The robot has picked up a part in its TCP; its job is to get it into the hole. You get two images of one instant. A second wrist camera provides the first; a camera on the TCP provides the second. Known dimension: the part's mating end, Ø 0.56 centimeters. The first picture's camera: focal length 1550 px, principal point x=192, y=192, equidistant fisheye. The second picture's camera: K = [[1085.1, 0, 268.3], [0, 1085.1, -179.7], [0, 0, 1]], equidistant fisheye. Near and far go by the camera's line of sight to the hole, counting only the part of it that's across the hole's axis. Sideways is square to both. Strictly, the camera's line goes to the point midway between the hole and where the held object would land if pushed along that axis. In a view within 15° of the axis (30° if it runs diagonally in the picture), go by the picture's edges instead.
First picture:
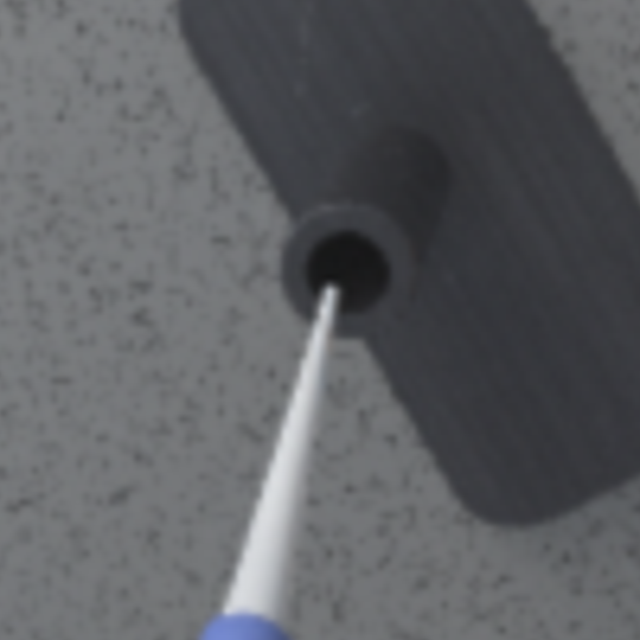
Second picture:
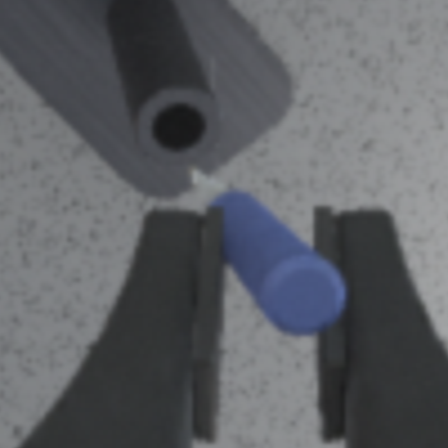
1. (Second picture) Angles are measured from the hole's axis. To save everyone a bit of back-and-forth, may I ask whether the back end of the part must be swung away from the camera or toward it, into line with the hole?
Away
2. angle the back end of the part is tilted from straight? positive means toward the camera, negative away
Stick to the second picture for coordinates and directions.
+23°
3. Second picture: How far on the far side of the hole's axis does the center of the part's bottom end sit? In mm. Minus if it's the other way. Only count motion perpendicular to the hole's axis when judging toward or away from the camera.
+1
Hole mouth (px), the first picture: x=347, y=272
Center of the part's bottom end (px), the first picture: x=331, y=291
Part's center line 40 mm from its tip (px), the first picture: x=266, y=570
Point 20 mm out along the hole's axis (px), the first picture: x=321, y=323
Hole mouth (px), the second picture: x=178, y=127
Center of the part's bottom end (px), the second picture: x=191, y=170
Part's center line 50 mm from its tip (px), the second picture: x=236, y=222
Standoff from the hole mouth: 13 mm
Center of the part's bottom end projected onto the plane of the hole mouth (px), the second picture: x=179, y=134
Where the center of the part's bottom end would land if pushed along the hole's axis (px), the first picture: x=348, y=260
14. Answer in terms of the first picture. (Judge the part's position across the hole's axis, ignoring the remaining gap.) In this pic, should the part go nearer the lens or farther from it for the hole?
Farther
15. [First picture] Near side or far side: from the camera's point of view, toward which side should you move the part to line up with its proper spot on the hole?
Far side
